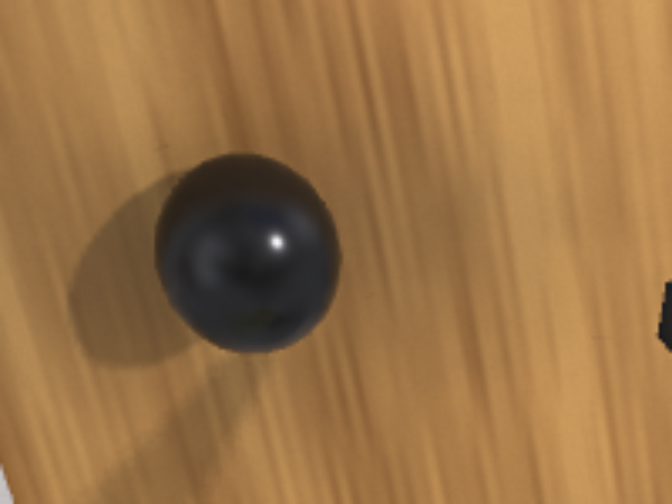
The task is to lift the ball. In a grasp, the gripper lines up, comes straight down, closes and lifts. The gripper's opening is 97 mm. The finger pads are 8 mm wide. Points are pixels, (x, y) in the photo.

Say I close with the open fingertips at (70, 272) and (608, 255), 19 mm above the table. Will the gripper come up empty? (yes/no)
no
